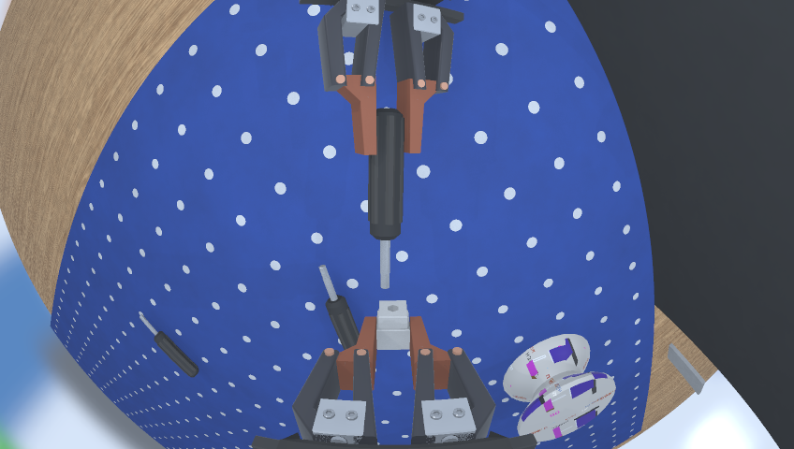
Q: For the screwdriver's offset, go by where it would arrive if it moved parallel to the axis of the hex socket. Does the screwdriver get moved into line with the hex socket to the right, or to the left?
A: right

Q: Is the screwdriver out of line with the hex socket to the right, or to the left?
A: left

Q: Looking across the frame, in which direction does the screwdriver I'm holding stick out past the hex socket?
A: To the left.

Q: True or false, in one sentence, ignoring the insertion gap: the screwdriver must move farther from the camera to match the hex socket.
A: False, it must not move farther from the camera.

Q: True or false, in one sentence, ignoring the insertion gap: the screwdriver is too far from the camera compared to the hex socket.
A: True, it is too far from the camera.

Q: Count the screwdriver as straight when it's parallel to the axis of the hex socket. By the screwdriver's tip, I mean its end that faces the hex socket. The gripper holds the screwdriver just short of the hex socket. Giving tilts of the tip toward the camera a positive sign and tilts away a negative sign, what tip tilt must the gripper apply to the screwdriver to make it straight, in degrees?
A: -7°

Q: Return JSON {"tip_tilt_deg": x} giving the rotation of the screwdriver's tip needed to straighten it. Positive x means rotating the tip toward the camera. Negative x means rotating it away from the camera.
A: {"tip_tilt_deg": -7}
